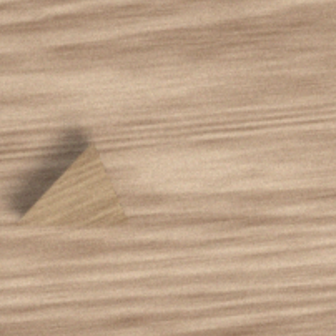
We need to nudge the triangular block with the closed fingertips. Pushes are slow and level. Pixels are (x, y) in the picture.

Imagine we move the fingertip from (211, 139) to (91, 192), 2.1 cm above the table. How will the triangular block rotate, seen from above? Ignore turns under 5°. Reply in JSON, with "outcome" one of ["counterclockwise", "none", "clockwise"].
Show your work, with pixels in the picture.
In the picture, it goes mostly left.
The center of mass is at (80, 196).
The push's line passes through the center of mass.
Pushing left, through the center of mass, slides it with almost no turn.
Answer: {"outcome": "none"}
